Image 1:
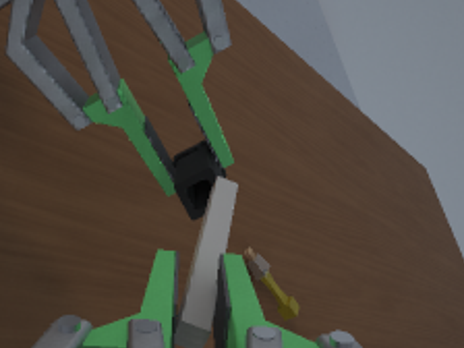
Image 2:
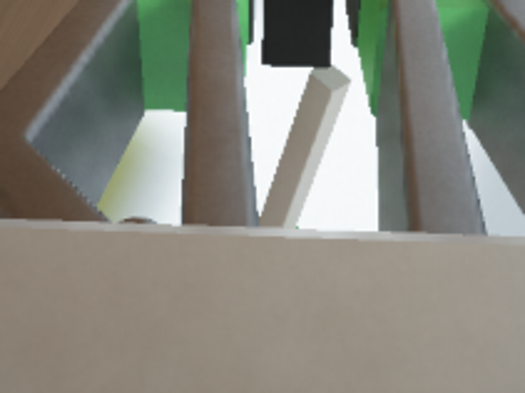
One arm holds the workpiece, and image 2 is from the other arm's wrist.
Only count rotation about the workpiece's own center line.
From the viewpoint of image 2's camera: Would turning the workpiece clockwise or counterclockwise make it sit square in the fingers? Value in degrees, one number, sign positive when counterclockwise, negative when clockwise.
-16
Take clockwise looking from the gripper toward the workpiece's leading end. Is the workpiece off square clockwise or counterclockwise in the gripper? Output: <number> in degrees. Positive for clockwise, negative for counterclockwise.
+16
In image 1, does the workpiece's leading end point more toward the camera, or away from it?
away
